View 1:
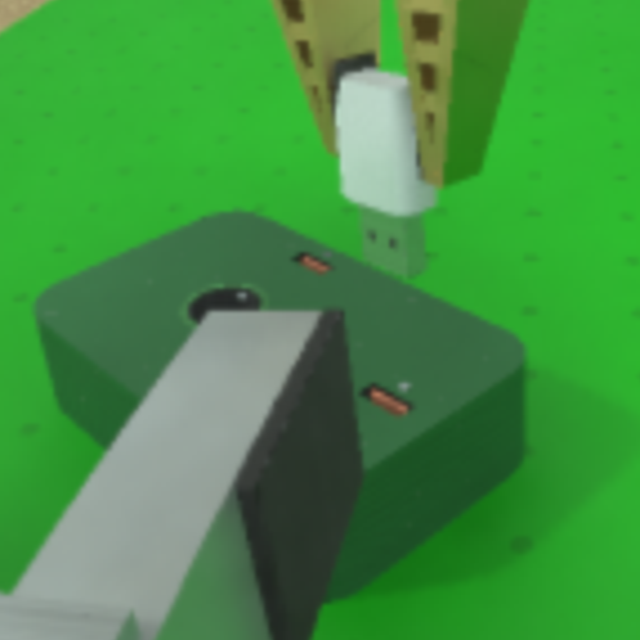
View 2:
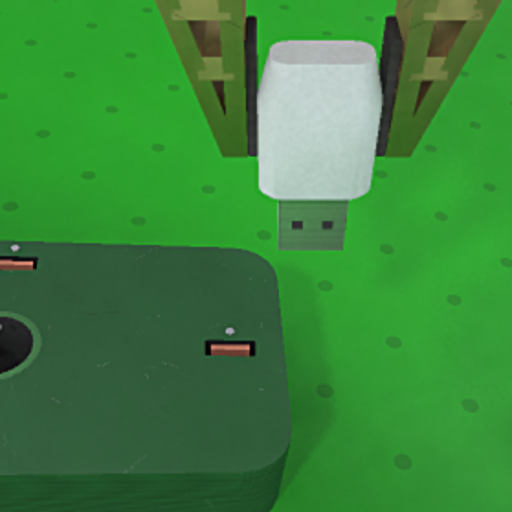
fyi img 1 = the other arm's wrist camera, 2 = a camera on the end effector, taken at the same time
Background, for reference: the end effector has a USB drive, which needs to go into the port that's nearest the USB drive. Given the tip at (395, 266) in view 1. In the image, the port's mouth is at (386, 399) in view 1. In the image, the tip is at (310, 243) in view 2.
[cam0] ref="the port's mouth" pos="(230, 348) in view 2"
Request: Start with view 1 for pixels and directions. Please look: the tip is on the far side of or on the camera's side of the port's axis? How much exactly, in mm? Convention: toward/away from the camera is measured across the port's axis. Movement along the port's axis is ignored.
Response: camera's side, 14.9 mm

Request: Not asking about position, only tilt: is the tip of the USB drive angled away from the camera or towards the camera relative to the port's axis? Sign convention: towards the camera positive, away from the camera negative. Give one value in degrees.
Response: 5

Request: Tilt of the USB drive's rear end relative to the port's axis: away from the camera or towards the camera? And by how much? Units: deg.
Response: away, 5°

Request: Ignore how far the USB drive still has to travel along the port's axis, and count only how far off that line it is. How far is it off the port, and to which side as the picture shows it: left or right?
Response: 3.3 mm to the right

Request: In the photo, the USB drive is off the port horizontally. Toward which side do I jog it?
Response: The left side
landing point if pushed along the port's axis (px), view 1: (406, 444)
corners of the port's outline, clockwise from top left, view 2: (204, 339), (255, 340), (256, 356), (205, 355)
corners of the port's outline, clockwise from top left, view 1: (356, 393), (373, 382), (416, 406), (398, 417)
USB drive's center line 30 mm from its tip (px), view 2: (321, 72)
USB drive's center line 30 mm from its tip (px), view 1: (381, 95)
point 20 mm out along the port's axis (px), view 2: (233, 286)
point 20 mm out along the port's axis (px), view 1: (379, 314)
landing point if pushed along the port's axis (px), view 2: (286, 372)
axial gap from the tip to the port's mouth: 38.3 mm

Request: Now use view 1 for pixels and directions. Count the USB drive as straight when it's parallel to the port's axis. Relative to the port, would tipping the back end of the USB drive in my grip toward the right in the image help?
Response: Yes

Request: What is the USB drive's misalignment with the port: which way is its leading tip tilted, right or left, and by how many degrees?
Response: Right, 2 degrees

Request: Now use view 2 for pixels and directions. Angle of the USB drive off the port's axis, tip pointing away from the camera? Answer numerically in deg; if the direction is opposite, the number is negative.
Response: -1
